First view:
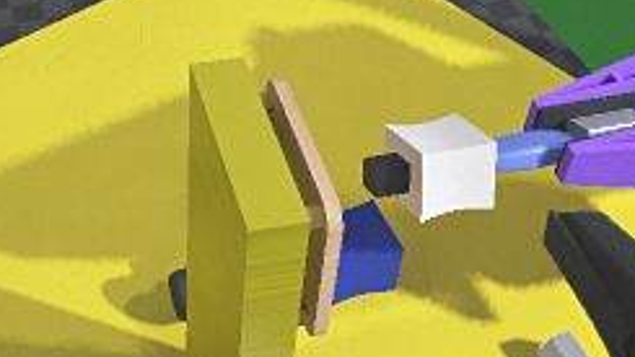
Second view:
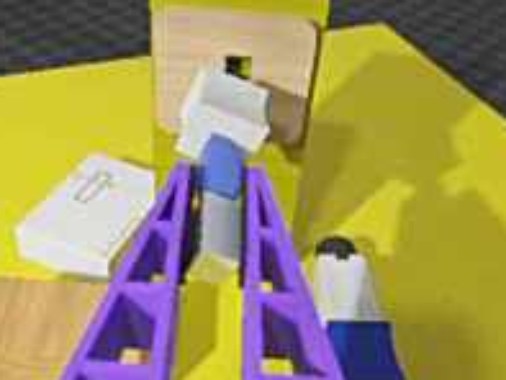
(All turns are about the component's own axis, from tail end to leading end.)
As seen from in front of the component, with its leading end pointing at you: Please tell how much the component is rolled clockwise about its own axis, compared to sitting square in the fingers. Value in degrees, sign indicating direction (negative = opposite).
-21

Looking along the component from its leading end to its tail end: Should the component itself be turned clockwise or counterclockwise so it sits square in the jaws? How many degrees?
clockwise, 21 degrees

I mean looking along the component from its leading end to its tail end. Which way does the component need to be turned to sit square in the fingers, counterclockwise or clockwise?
clockwise
